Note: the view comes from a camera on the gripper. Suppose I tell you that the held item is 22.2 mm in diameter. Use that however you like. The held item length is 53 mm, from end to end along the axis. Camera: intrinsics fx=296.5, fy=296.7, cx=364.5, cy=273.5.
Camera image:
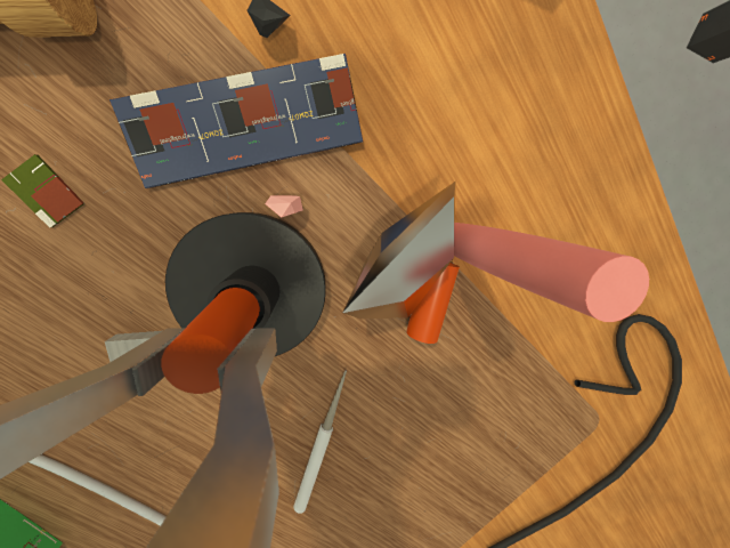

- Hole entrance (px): x=238, y=308
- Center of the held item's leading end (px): x=236, y=308
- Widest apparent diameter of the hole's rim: 53 px
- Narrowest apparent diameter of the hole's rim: 47 px
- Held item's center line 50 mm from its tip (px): x=201, y=359
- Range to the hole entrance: 16.9 cm
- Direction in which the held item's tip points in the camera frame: [-0.17, -0.24, 0.96]
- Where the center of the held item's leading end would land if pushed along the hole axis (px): x=238, y=306

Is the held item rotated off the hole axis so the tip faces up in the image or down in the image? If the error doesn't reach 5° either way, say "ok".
ok

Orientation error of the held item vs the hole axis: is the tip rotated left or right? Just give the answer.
Left
